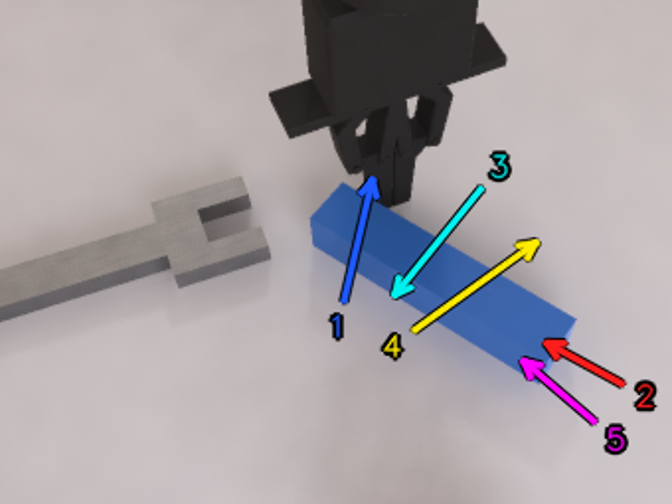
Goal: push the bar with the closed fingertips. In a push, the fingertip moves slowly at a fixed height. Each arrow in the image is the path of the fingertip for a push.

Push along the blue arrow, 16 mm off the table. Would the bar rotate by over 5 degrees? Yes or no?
Yes

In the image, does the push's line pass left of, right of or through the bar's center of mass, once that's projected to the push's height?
Left of it

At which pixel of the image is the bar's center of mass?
(437, 280)

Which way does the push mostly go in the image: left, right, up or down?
up

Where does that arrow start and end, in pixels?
From (344, 300) to (372, 179)
